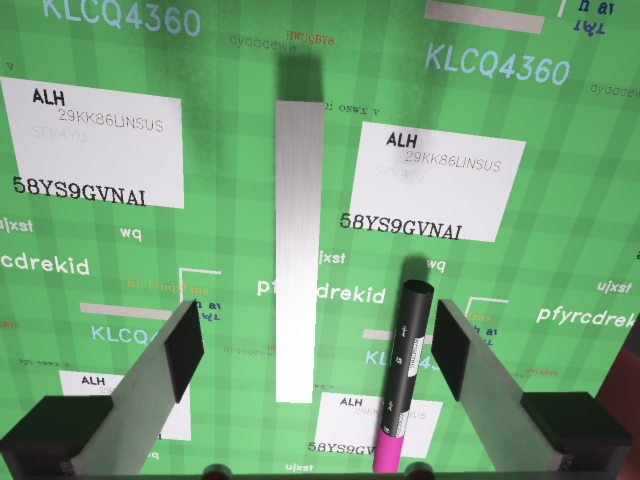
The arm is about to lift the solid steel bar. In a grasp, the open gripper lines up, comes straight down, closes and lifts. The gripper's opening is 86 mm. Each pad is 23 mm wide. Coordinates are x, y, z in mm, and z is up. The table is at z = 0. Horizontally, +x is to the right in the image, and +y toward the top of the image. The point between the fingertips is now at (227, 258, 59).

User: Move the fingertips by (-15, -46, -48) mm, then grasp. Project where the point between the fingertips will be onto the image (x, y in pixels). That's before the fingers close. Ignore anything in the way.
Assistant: (290, 345)

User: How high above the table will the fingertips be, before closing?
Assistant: 11 mm

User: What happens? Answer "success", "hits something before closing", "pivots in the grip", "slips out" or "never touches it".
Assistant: success

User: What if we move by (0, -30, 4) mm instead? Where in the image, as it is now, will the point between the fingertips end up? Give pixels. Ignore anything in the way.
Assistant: (317, 398)

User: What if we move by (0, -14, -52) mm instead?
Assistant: (317, 290)

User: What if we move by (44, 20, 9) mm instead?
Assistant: (454, 288)

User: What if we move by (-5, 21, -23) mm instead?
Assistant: (305, 250)

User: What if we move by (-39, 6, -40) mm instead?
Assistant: (237, 266)

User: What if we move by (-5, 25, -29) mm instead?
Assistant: (306, 235)
